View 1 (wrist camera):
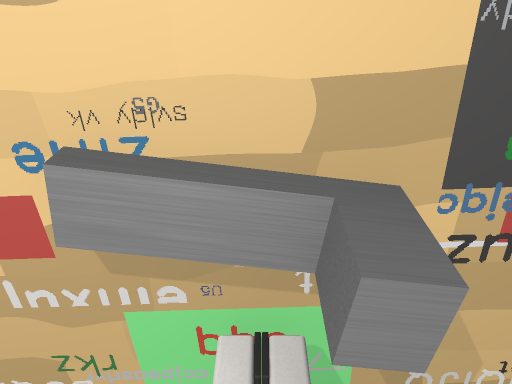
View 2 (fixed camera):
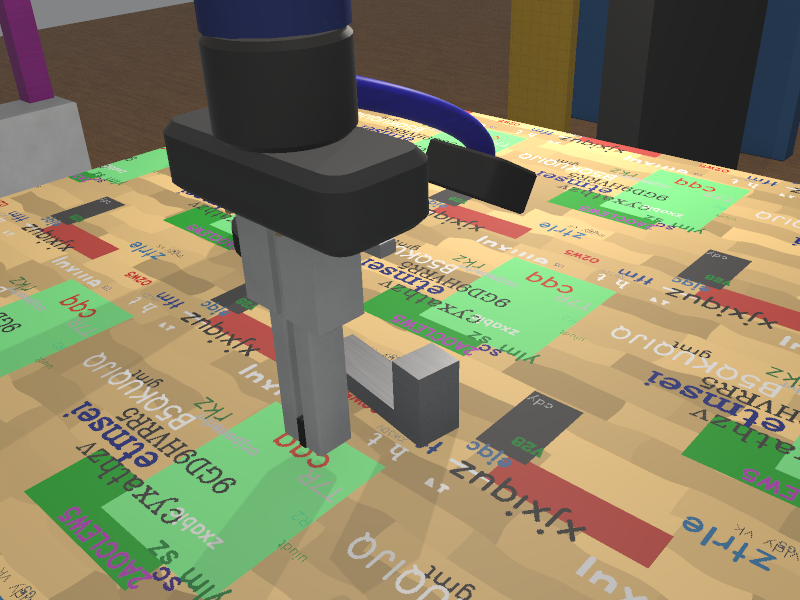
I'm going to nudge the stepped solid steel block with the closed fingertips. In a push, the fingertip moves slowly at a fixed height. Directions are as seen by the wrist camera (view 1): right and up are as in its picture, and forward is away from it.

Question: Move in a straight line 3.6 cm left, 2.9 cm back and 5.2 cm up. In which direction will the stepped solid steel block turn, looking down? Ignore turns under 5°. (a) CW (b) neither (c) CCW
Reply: a
